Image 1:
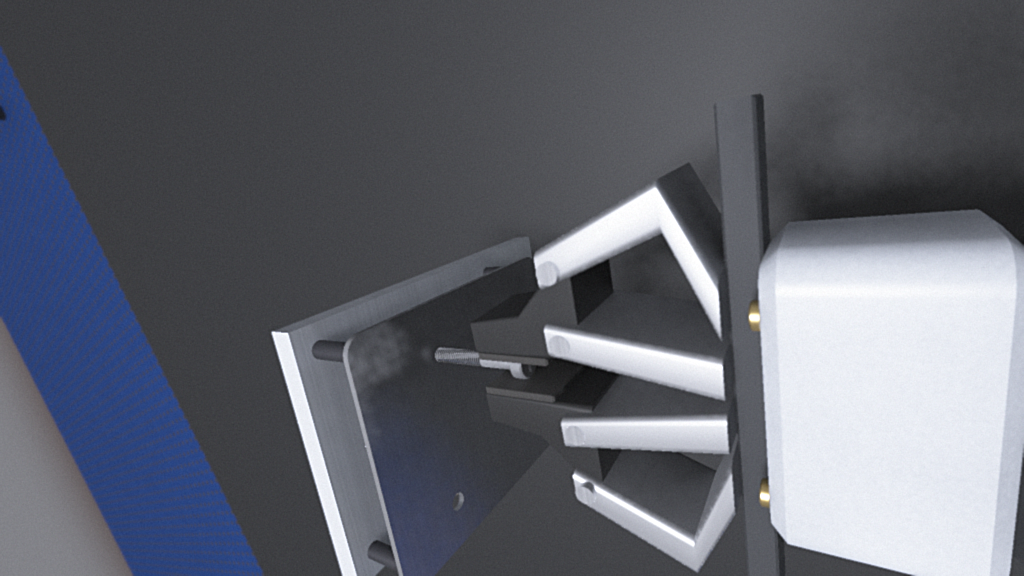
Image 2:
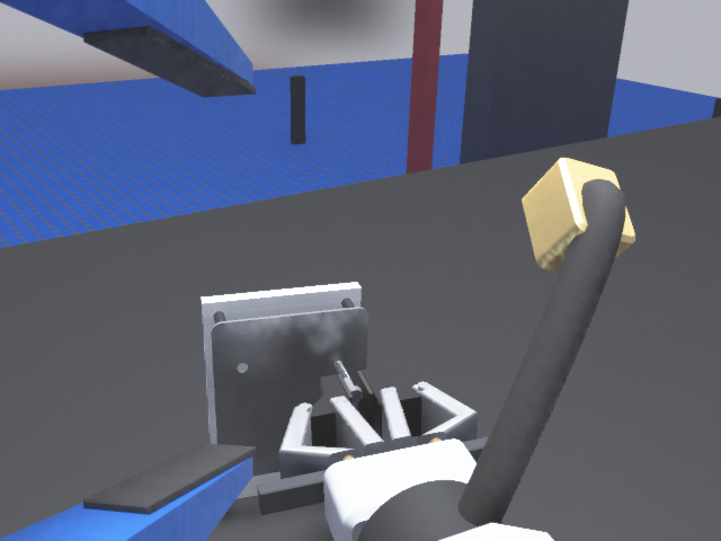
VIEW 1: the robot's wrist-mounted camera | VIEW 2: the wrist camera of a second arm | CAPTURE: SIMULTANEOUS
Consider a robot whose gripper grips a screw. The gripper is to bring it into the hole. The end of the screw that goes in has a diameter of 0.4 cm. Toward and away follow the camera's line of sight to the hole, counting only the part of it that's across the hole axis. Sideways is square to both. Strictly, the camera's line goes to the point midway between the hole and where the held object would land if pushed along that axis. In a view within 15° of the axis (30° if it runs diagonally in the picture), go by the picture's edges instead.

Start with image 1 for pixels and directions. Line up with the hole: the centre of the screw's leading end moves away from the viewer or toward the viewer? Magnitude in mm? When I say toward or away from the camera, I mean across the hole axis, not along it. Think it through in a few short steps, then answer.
Image 1: tip at [439, 354], hole at [458, 501]
Image 2: tip at [338, 364], hole at [242, 367]
Let g be the gap along the axis, d the offset away from image 1's camera, and s the offset downward in image 1
s ≈ -37.3 mm
In image 1 it looks -16.0 mm out along the axis: 0.81 g + 0.59 d + 0.09 s = -16.0
In image 2 it looks 42.4 mm across the axis (right is positive): -0.76 d - 0.65 s = 42.4
Solving: g = 1.8 mm, d = -23.9 mm
=> away, 23.9 mm
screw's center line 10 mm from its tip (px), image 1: [468, 357]
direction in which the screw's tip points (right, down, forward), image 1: [-0.83, 0.00, 0.56]
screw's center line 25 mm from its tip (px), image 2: [352, 392]
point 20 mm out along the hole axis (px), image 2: [249, 391]
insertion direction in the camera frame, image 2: [-0.28, -0.39, 0.87]
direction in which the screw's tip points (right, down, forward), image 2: [-0.28, -0.39, 0.87]
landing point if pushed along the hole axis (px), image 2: [337, 362]
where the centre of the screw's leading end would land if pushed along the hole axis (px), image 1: [435, 354]
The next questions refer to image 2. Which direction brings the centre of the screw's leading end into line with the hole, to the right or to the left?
left
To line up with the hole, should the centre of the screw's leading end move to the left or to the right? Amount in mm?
left, 40.7 mm
